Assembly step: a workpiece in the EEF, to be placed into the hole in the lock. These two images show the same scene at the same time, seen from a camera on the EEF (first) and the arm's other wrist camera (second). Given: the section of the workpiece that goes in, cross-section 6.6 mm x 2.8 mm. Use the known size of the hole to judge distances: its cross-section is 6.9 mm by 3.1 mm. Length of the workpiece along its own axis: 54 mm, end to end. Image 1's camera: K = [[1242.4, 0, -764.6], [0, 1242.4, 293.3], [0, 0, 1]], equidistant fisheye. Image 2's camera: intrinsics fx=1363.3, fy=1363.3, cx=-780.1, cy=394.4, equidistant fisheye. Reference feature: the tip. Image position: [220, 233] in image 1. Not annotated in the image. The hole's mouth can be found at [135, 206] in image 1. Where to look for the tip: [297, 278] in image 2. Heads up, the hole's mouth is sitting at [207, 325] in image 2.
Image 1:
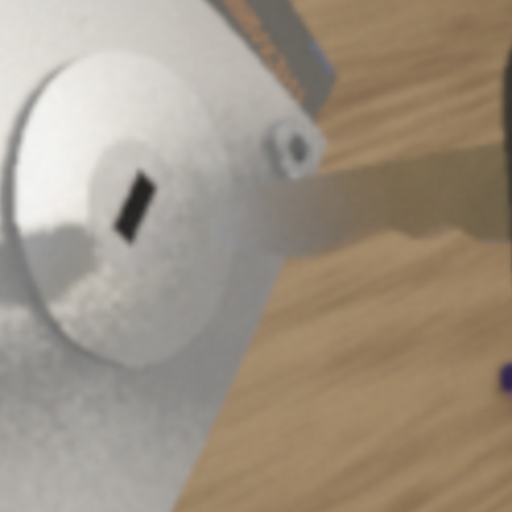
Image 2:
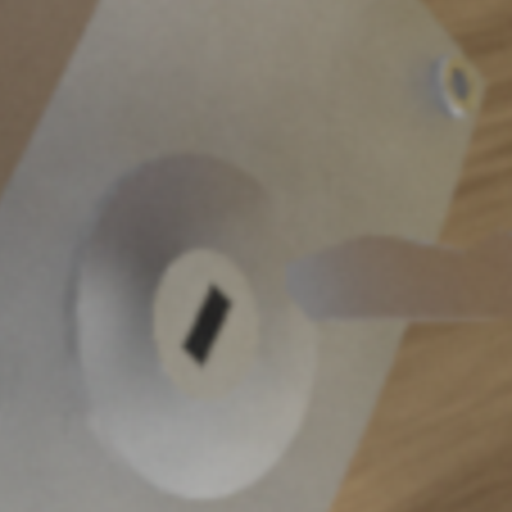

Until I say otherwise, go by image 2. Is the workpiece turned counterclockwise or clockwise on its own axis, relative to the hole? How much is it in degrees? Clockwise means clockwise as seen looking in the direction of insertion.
counterclockwise, 34°
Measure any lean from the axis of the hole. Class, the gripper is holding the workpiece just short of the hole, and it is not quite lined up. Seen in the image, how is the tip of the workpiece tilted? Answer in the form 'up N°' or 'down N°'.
up 2°
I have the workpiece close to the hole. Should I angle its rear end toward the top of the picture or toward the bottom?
Top
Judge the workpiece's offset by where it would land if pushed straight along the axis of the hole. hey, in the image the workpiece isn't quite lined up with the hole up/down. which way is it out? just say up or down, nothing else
up
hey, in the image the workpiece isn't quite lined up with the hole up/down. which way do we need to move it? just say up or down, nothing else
down
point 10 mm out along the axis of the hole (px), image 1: [205, 198]
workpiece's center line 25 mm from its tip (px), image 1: [445, 202]
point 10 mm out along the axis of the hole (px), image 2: [284, 319]
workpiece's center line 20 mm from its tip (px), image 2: [483, 268]
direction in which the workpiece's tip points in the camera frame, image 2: [0.02, -0.04, 1.00]
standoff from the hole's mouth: 0.0118 m
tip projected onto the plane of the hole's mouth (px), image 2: [205, 288]
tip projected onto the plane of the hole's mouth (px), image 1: [136, 240]
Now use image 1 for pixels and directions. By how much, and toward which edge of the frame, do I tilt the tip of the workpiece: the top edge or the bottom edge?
2° toward the top edge
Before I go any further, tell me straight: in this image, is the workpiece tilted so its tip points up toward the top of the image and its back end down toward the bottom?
No
